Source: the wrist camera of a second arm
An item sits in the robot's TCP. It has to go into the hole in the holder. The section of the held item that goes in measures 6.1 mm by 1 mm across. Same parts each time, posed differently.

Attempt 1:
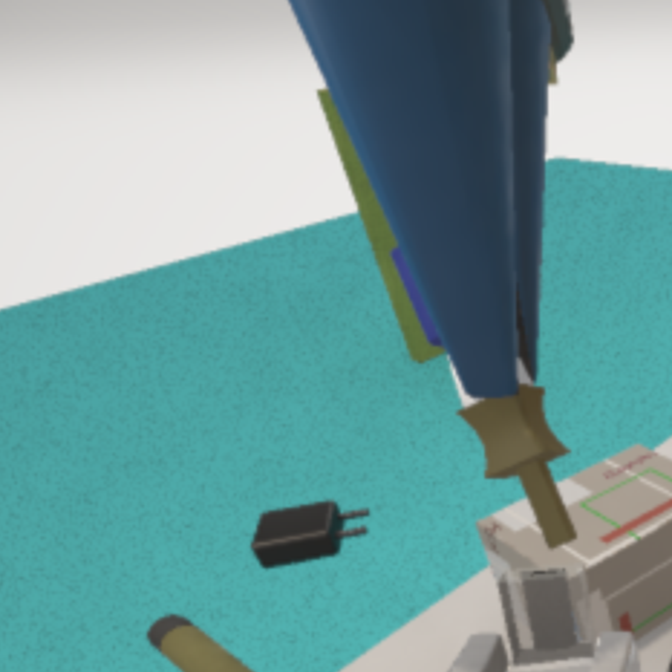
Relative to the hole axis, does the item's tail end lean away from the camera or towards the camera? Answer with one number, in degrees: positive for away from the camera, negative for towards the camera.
18

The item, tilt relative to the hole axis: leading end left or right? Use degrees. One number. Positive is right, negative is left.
13

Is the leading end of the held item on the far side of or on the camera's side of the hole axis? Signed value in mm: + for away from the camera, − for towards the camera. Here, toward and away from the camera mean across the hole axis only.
-2

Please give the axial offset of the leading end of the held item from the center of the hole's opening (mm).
5

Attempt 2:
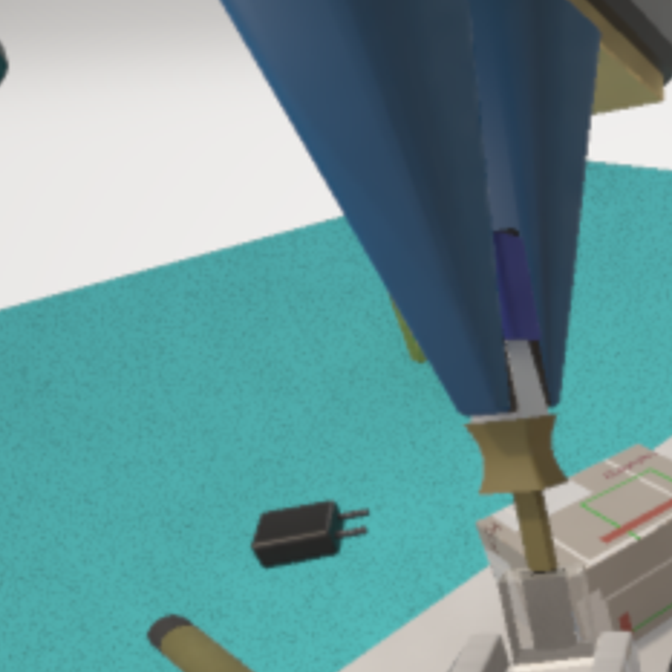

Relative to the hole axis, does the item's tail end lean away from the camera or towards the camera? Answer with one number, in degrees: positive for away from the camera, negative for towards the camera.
4

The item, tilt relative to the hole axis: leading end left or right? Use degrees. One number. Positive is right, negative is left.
1

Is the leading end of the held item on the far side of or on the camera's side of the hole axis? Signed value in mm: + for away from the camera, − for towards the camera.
0

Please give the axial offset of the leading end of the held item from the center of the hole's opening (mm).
0
